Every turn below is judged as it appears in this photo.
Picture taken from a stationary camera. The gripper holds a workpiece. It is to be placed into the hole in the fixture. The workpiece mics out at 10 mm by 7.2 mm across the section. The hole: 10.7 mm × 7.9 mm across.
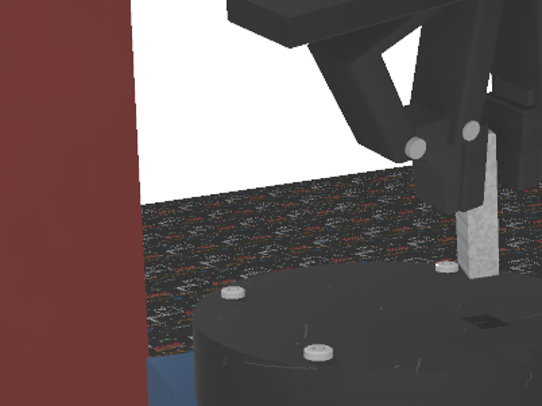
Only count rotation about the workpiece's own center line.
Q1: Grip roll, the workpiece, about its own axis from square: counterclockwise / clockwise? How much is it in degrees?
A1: clockwise, 25°
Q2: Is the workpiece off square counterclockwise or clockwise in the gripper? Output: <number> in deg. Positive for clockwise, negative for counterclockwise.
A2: 25
